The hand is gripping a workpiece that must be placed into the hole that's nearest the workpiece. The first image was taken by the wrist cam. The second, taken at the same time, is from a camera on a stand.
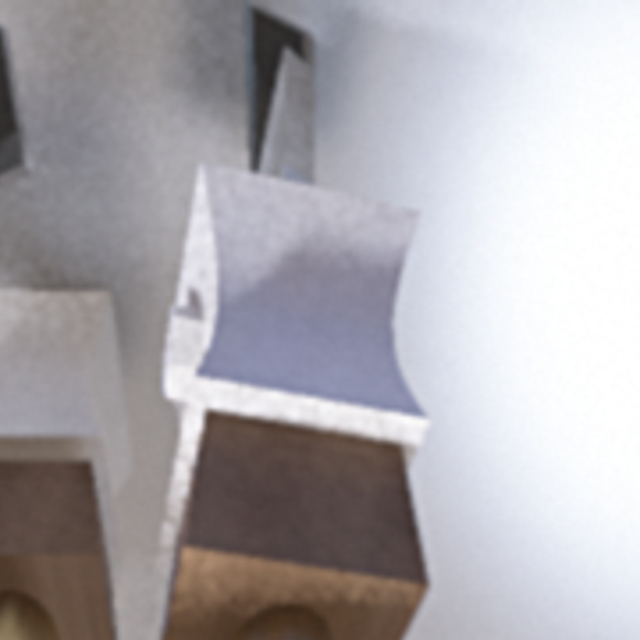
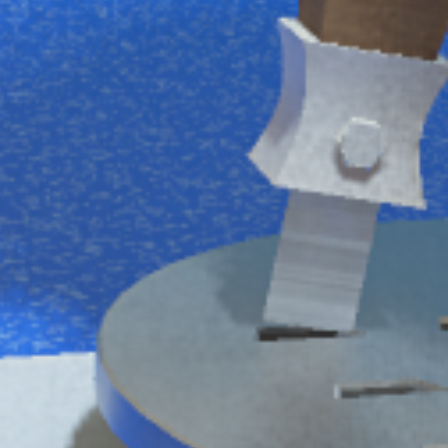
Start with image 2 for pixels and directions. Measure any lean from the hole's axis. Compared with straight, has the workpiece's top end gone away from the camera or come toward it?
Away
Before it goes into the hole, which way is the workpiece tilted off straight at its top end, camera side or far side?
Far side
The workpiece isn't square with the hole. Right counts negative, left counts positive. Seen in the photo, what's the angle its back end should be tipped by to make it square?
7°
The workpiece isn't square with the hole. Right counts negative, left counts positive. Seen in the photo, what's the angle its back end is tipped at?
-7°
